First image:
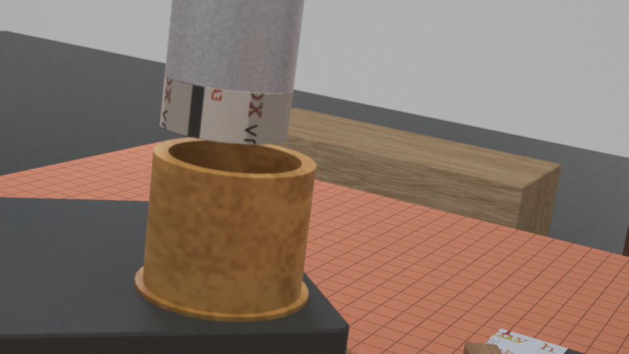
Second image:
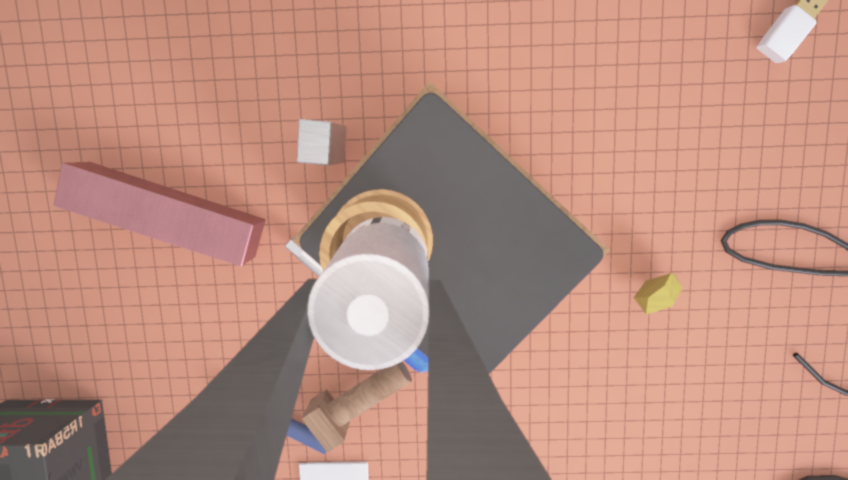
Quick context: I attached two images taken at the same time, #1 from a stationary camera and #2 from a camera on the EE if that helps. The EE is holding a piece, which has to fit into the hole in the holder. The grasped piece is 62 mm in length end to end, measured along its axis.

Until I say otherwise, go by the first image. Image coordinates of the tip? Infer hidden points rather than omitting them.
(223, 132)

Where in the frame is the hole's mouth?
(235, 156)

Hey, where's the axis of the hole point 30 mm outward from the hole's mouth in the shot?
(247, 39)

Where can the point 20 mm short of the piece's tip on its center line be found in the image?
(232, 55)

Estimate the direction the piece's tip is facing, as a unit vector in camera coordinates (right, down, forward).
[-0.13, 0.97, 0.20]

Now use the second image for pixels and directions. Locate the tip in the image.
(384, 259)

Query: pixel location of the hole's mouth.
(373, 255)

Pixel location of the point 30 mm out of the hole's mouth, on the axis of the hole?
(364, 273)

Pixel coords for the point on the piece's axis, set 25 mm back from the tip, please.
(379, 277)

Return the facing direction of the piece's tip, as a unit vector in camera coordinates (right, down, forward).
[0.01, -0.23, 0.97]

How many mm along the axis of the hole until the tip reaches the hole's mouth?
5.3 mm

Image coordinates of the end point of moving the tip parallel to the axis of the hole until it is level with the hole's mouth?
(385, 257)

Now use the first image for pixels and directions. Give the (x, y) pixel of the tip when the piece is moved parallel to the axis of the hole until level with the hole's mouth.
(221, 152)

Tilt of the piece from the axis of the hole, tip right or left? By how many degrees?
1° left

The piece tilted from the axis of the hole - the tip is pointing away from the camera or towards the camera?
towards

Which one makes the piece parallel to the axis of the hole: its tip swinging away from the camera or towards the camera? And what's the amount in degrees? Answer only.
2° away

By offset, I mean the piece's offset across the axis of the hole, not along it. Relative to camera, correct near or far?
Near

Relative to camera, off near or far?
Far

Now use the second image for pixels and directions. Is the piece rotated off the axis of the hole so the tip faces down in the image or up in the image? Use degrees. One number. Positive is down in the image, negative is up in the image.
-2

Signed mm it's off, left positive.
-4.7 mm

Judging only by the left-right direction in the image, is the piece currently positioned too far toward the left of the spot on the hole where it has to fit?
No
